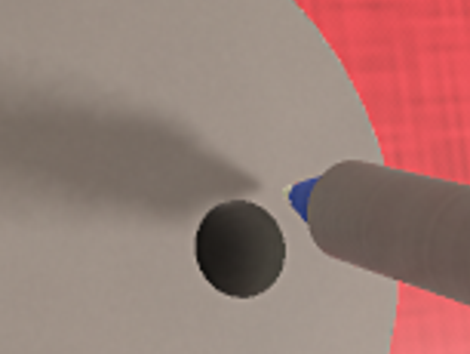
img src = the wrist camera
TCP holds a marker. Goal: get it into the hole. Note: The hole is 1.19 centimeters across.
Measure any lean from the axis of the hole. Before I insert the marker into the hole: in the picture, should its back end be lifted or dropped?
Lifted

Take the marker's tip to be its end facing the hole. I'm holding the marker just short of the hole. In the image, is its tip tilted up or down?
Up

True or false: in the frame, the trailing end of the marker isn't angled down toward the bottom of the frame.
False

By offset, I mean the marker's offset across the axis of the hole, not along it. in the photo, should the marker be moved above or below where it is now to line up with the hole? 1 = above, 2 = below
2

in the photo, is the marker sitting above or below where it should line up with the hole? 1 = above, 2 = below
1

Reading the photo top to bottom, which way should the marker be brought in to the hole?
Toward the bottom

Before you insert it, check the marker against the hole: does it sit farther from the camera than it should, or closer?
Farther

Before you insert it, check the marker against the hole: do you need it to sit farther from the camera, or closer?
Closer
